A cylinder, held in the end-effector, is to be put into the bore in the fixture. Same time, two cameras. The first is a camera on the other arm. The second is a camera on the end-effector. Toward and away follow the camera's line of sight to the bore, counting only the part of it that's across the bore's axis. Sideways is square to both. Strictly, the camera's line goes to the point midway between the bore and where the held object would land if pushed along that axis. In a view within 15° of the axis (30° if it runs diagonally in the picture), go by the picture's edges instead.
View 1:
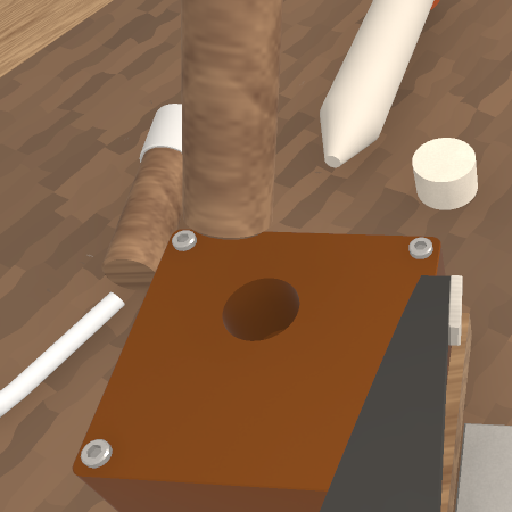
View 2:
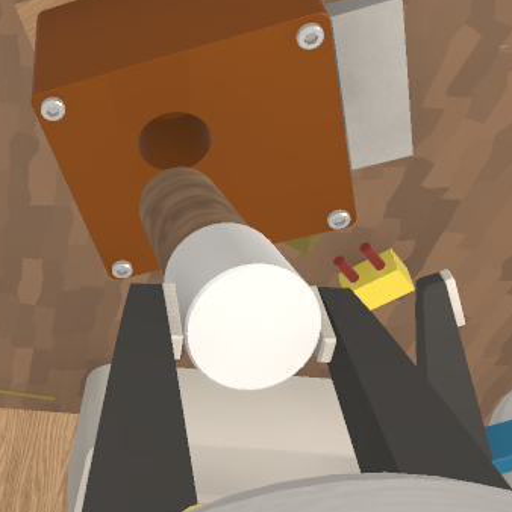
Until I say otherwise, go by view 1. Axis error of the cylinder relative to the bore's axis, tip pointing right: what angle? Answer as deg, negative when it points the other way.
-22.4
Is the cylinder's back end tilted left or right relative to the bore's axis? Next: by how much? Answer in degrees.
right, 22.4°
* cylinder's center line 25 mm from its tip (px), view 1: (230, 125)
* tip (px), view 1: (228, 221)
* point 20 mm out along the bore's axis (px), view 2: (180, 186)
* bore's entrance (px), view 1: (261, 308)
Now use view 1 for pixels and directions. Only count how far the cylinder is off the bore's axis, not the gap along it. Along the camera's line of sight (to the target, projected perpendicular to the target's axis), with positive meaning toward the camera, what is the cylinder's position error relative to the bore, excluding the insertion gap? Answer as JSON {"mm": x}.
{"mm": -3}
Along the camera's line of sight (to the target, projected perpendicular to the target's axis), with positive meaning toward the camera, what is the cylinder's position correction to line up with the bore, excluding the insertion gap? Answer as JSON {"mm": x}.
{"mm": 3}
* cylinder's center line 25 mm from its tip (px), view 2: (194, 232)
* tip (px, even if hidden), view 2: (178, 205)
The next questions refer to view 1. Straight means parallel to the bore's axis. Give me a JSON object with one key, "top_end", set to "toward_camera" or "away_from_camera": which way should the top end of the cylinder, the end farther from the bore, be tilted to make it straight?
{"top_end": "toward_camera"}
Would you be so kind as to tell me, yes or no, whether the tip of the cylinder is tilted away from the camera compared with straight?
No
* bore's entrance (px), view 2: (174, 142)
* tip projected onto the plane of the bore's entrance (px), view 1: (263, 297)
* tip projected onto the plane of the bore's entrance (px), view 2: (169, 132)
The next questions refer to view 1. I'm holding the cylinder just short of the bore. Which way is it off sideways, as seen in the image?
Right.
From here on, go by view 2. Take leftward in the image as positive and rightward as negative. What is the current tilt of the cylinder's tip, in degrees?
6.9°
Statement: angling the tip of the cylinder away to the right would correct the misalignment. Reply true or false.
true
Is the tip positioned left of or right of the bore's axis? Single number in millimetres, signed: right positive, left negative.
-1
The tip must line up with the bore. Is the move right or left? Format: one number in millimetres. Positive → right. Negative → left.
1
